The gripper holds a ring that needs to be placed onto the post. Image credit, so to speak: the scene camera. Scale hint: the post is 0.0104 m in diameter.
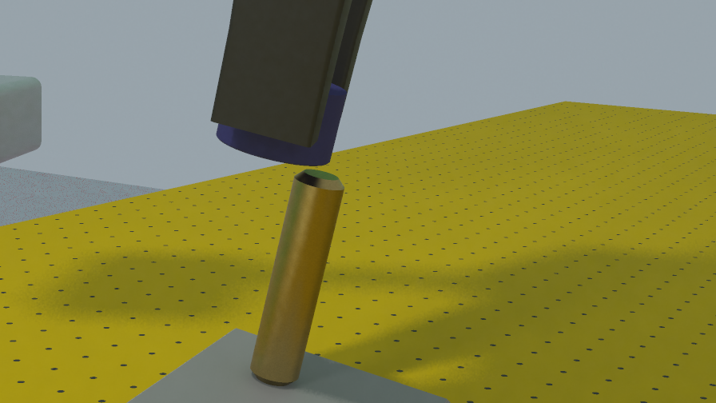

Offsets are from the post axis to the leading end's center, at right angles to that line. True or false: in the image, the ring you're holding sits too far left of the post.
True
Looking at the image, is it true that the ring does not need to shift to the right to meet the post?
No
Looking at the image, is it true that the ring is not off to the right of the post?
Yes
